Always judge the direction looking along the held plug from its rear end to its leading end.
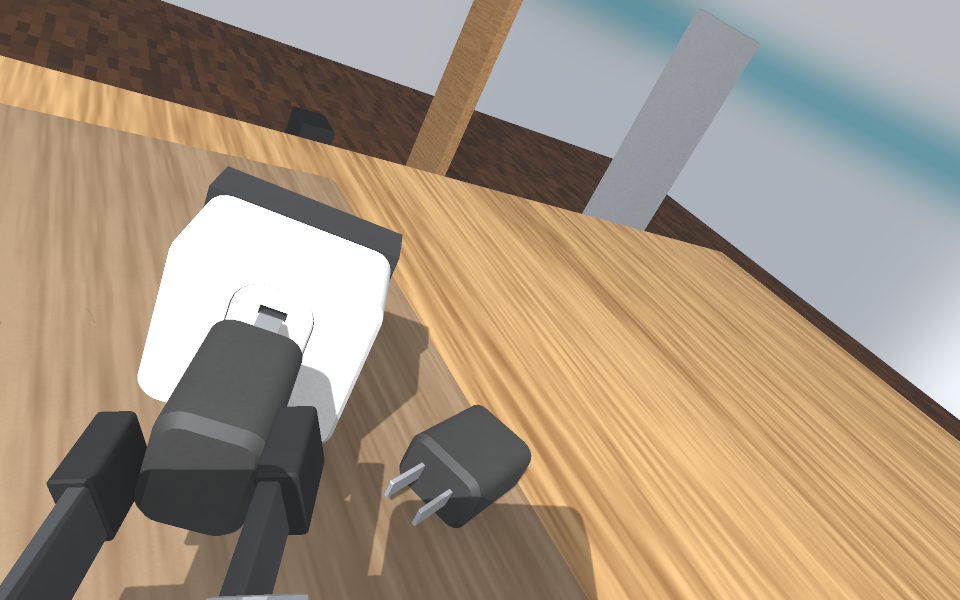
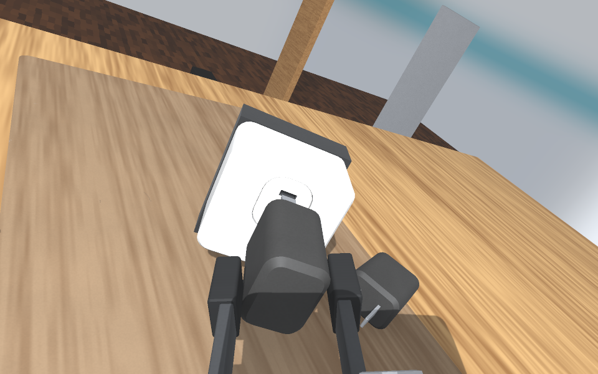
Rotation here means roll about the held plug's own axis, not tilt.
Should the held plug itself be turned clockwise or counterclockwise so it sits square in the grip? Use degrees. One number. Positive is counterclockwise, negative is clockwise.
+25
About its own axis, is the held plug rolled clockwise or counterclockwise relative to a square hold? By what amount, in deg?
25° clockwise
